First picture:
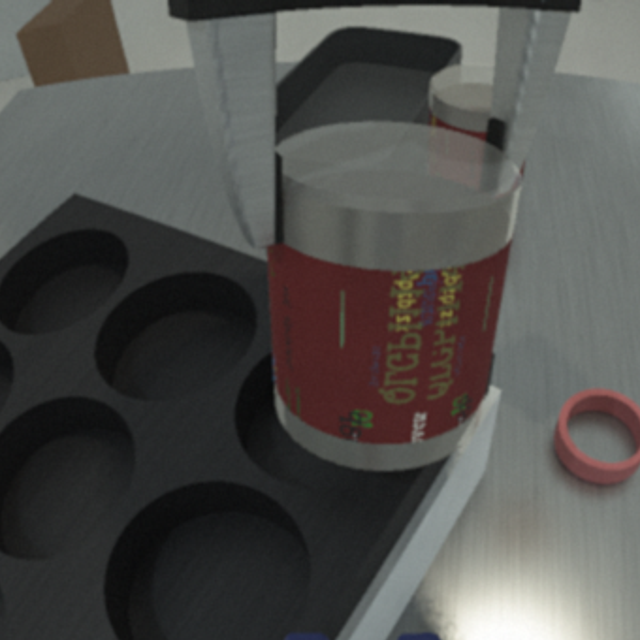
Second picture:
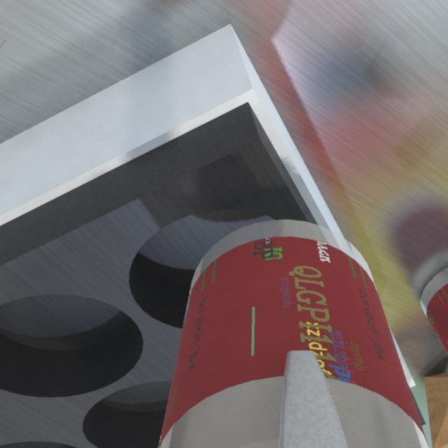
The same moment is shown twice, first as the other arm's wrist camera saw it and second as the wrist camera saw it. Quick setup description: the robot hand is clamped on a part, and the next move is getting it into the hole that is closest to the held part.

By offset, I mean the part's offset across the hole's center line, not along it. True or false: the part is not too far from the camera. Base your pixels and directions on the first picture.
True

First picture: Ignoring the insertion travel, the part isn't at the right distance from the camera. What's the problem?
It's too close to the camera.

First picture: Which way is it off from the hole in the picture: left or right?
Right

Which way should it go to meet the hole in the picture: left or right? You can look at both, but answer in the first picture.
Left

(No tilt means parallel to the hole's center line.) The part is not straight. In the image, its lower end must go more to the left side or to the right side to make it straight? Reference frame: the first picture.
right

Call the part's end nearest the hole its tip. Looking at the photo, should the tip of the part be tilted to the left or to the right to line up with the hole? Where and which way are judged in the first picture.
To the right.

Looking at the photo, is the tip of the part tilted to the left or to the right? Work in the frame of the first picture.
To the left.

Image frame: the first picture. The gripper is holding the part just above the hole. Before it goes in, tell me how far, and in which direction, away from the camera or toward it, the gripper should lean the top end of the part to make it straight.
14 degrees, toward the camera

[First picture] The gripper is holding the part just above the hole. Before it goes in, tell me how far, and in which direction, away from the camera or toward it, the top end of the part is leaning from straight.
14 degrees, away from the camera
